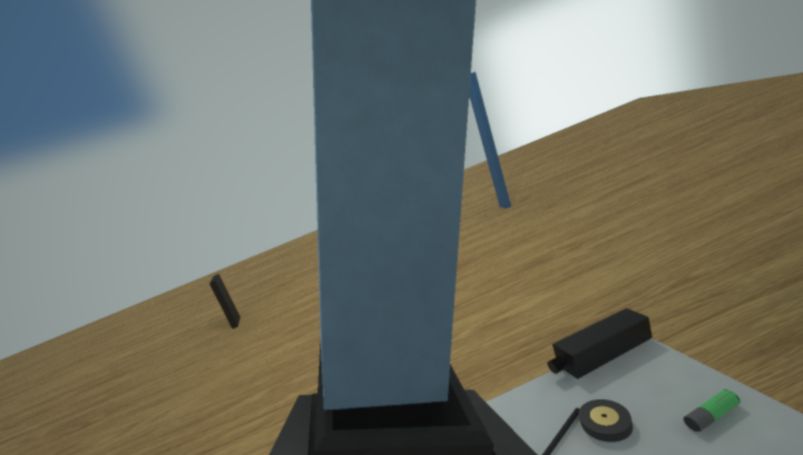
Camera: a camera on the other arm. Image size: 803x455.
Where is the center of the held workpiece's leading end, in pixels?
(376, 370)
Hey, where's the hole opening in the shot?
(391, 385)
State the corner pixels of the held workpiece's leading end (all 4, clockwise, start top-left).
(322, 345), (414, 340), (443, 401), (326, 409)
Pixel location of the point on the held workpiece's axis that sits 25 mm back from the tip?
(377, 280)
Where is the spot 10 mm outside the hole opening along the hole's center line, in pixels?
(392, 351)
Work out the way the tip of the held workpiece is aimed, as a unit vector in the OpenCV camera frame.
[0.00, 0.96, 0.27]
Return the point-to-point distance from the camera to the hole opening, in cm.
11.2 cm
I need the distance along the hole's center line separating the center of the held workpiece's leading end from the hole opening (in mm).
4.7
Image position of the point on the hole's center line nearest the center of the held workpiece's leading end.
(392, 370)
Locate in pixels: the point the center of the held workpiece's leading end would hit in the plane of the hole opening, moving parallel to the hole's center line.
(376, 386)
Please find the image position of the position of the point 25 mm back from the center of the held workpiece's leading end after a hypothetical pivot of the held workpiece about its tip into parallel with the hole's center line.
(378, 279)
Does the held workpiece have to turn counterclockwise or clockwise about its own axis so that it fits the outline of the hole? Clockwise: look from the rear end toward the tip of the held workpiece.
Clockwise
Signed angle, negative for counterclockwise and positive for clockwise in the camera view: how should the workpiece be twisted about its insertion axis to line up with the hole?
2.7°
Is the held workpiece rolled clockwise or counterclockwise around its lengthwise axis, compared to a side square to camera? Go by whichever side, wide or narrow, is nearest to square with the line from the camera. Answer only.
Counterclockwise
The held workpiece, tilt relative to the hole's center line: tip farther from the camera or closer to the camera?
Farther
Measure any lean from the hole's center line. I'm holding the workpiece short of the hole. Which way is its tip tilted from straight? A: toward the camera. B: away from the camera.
B
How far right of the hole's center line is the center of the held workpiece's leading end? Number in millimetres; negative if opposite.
-4.1
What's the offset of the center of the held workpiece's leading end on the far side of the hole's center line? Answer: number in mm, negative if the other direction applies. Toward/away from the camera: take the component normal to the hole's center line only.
-0.5
